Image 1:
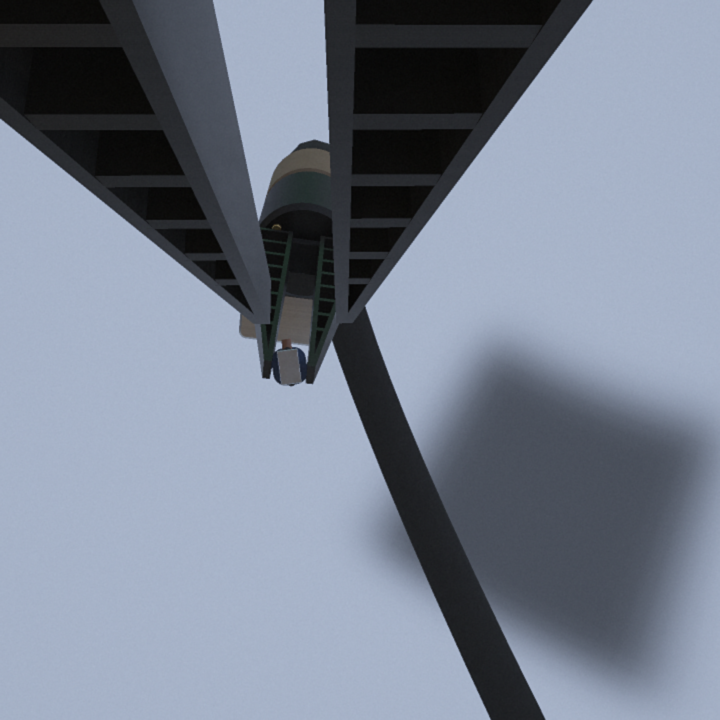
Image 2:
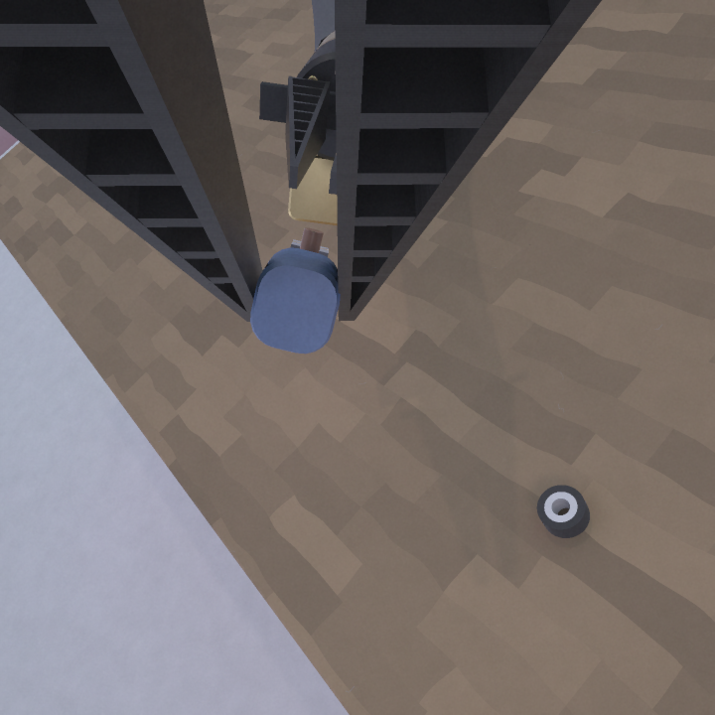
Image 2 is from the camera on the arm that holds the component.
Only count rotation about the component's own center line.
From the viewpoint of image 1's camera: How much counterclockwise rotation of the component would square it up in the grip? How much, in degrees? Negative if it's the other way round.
-14.5
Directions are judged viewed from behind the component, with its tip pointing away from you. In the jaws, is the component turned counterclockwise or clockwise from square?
clockwise
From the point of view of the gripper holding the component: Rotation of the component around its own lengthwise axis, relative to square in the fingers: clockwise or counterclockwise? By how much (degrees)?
clockwise, 14.5°
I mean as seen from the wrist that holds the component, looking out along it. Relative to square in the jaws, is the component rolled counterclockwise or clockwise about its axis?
clockwise
